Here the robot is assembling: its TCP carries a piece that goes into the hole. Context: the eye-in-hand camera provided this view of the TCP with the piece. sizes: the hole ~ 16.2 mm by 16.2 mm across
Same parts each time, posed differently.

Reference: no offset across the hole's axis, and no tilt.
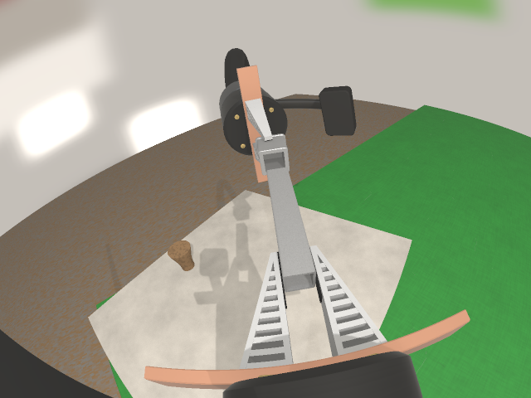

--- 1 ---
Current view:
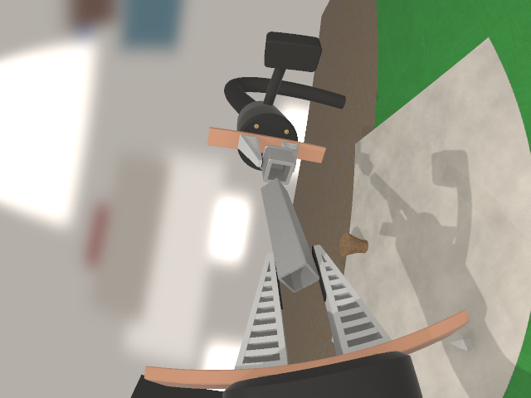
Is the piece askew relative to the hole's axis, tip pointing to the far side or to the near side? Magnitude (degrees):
far side, 9°

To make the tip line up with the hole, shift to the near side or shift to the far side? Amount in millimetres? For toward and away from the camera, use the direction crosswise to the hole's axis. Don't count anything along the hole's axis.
far side, 3.4 mm

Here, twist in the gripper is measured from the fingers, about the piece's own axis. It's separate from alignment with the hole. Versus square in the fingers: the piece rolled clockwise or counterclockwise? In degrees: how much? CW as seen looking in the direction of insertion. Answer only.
counterclockwise, 26°

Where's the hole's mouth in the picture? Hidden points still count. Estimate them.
(279, 172)

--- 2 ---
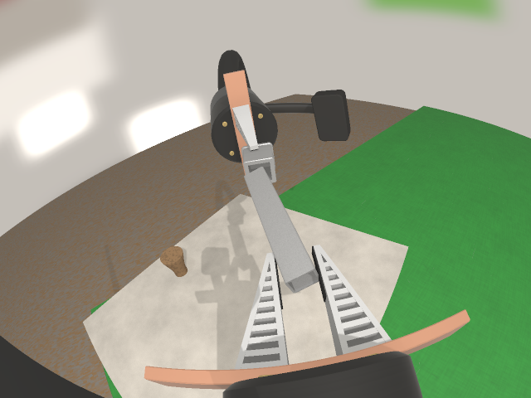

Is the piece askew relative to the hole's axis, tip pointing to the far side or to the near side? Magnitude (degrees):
near side, 2°

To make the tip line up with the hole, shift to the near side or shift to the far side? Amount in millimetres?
far side, 3.9 mm

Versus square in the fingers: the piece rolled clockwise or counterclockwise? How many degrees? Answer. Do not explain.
counterclockwise, 16°

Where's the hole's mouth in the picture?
(260, 172)

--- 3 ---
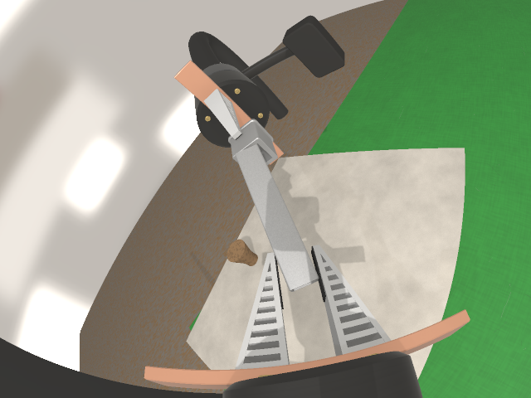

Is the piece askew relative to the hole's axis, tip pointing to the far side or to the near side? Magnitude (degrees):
near side, 14°

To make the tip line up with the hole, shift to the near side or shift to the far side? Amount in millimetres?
far side, 6.2 mm

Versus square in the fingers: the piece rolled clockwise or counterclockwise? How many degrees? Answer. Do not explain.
counterclockwise, 7°

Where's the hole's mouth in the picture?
(255, 157)

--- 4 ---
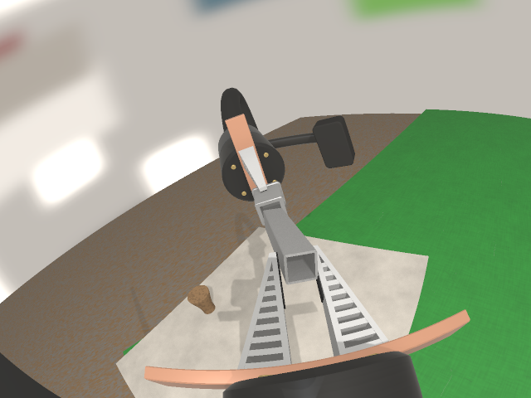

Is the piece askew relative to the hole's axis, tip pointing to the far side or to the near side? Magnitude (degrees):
far side, 21°

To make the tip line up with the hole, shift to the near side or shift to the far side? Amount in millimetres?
near side, 0.1 mm

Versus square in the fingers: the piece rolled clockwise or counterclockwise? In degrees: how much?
clockwise, 3°

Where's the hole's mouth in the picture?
(272, 212)

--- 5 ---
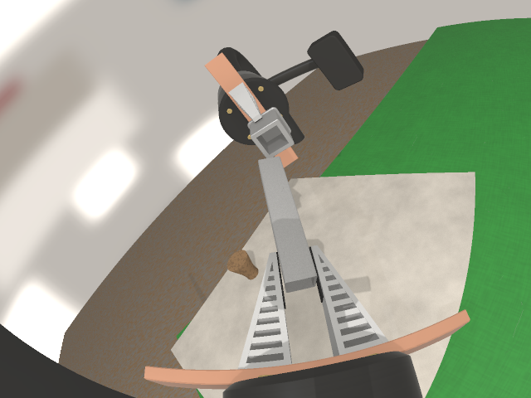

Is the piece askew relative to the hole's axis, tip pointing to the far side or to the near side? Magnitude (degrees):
near side, 10°

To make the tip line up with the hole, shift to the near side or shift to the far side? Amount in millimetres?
near side, 14.7 mm

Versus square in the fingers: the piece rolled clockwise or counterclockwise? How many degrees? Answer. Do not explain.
0°

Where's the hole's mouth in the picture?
(272, 140)

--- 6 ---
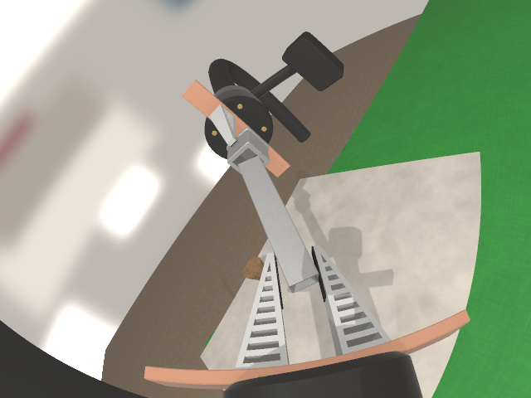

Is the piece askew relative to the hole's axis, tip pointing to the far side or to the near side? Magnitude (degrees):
near side, 11°

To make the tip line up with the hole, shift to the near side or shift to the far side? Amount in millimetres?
far side, 1.7 mm

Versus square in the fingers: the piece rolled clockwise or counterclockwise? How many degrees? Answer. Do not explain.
counterclockwise, 6°

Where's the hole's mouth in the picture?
(248, 161)
